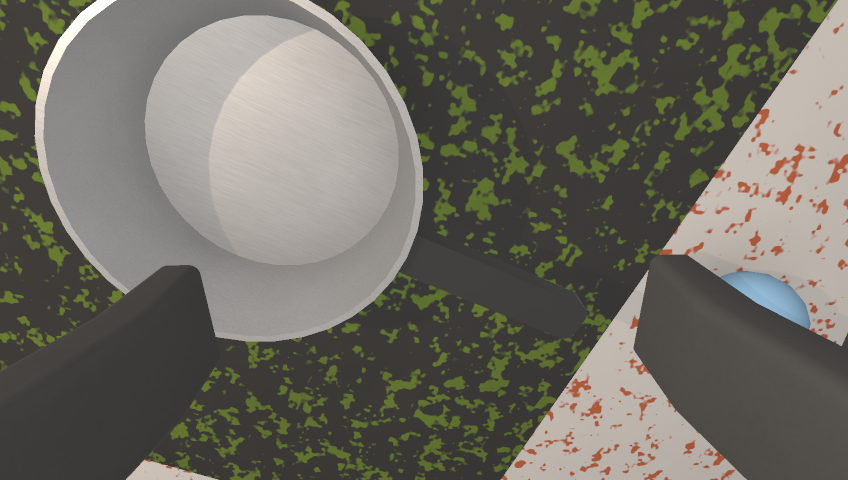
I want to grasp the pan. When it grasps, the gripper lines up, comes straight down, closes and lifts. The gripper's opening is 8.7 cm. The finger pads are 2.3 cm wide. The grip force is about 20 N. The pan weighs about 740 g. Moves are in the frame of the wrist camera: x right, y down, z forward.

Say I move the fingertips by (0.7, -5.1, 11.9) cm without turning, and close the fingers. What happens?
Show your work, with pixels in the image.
Open fingertips: (345, 162) and (535, 158)
Their height above the table: 5.6 cm
Way in: clear.
The fingers overlap it by 0.8 cm from their tips.
Width at the pads: 0.5 cm
Once gripped, the pads press on it about 5° from head-on.
Weight: about 740 g
Center of mass: (272, 166), 7.7 cm horizontally from the middle of where it's gripped
That's more twist than the pads can resist.
Answer: It swings in the fingers, since they grip too far from its center of mass.

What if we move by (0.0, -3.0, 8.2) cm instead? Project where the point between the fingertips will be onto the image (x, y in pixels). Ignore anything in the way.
(425, 198)

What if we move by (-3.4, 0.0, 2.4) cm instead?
(292, 297)

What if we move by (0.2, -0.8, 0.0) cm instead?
(437, 272)

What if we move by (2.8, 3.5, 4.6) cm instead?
(519, 404)
